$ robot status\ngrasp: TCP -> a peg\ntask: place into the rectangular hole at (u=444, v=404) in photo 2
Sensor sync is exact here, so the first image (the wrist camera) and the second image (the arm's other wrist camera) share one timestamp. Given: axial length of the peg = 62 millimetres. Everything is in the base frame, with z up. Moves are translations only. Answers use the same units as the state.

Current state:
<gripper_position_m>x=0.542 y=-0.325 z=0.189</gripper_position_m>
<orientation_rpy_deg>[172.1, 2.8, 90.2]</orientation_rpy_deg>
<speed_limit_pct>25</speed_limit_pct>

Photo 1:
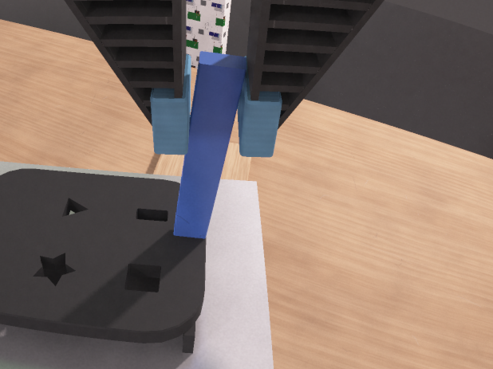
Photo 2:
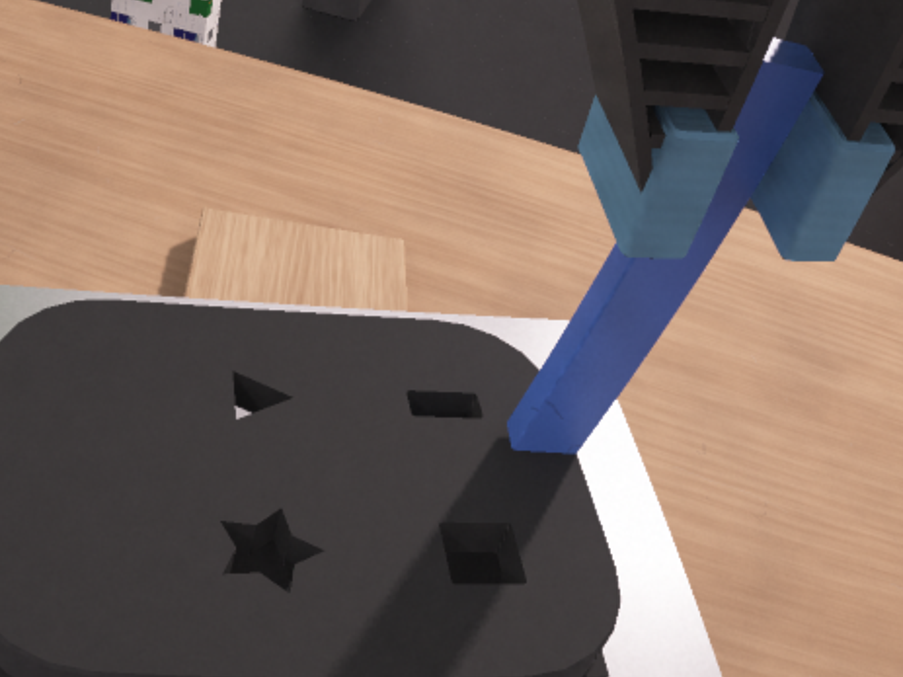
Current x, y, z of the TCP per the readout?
x=0.542 y=-0.325 z=0.189
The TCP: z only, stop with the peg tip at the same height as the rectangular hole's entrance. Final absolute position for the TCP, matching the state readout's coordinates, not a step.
x=0.542 y=-0.325 z=0.188
